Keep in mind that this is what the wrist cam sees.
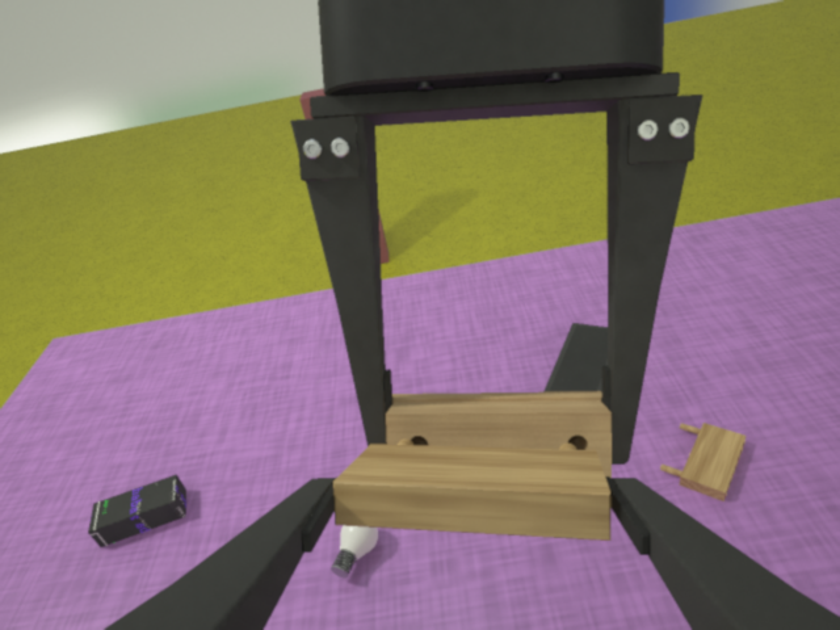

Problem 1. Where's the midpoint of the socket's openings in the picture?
(496, 445)
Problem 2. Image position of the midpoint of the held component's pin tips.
(484, 449)
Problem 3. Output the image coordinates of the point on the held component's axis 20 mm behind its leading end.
(478, 471)
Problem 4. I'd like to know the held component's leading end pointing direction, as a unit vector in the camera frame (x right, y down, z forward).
[0.19, -0.07, 0.98]
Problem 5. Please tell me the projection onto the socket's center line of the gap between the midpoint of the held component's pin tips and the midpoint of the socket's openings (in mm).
3.6
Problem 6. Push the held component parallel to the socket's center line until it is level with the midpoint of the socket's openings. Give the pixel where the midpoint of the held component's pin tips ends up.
(484, 445)
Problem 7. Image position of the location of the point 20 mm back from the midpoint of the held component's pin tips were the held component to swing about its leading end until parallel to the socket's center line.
(484, 471)
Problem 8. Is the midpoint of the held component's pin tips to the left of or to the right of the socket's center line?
left
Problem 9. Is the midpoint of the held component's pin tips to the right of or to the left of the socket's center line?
left
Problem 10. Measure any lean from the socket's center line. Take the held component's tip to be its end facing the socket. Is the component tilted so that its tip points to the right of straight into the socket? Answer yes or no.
yes
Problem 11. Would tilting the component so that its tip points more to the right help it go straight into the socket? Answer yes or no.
no
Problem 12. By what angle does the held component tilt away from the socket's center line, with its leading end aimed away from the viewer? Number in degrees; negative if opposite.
0.4
